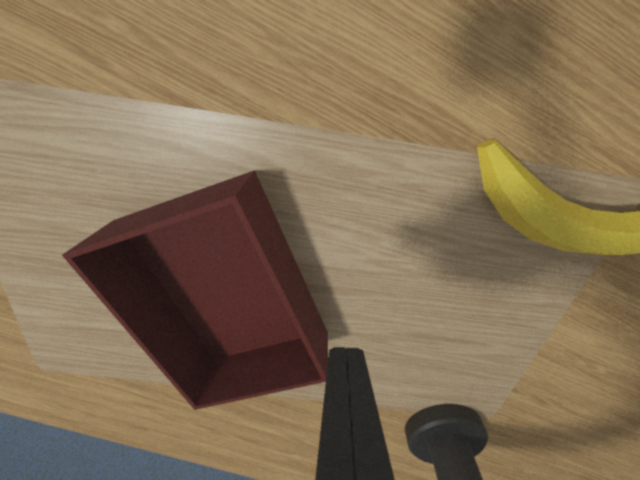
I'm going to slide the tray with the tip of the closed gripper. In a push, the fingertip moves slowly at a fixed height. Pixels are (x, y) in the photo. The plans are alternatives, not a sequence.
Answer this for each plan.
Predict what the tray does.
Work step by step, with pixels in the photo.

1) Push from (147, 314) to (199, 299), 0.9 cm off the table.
Center of mass: (224, 295)
Looking along the push, its line passes 0.4 cm right of the center of mass.
That leaves almost no lever to turn it.
Answer: It slides along with almost no turn.

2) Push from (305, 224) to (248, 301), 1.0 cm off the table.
Center of mass: (224, 295)
Looking along the push, its line passes 2.1 cm left of the center of mass.
Pushing on the left turns it clockwise.
Answer: It slides, and turns clockwise by about 20° (seen from above).

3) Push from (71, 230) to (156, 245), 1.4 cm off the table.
Center of mass: (224, 295)
Looking along the push, its line passes 3.3 cm left of the center of mass.
Pushing on the left turns it clockwise.
Answer: It slides, and turns clockwise by about 20° (seen from above).

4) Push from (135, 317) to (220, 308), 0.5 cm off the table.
Center of mass: (224, 295)
Looking along the push, its line passes 2.4 cm right of the center of mass.
Pushing on the right turns it counterclockwise.
Answer: It slides, and turns counterclockwise by about 20° (seen from above).

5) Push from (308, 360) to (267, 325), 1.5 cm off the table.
Center of mass: (224, 295)
Looking along the push, its line passes 0.2 cm right of the center of mass.
That leaves almost no lever to turn it.
Answer: It slides along with almost no turn.
